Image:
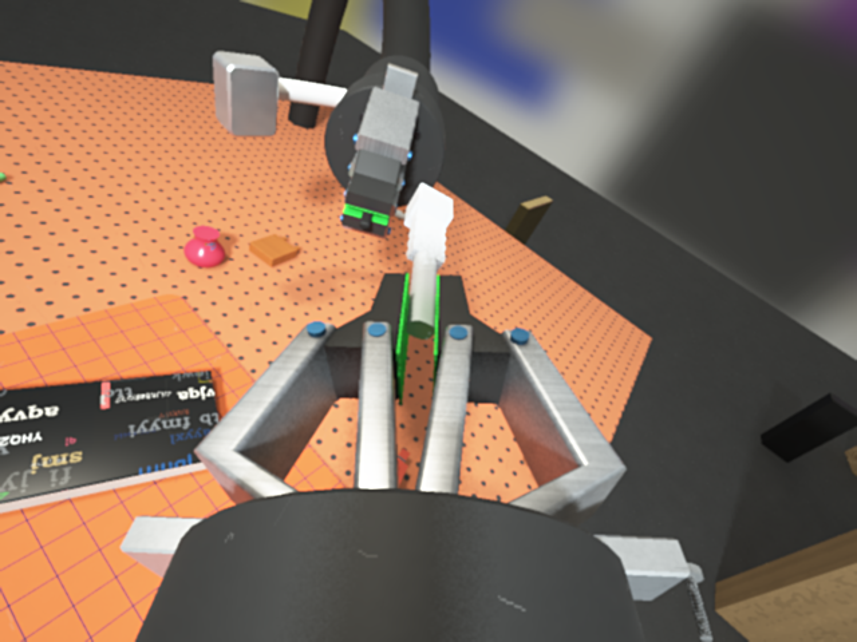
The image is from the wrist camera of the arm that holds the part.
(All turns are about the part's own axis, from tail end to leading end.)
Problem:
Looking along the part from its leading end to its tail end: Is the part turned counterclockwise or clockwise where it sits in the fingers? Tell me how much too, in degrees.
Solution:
29° counterclockwise
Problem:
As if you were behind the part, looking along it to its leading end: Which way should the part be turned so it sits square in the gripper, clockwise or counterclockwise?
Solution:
counterclockwise
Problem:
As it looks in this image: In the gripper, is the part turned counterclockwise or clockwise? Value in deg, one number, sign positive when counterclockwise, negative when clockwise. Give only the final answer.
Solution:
-29
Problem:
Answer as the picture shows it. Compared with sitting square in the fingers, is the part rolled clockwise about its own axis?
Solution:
yes
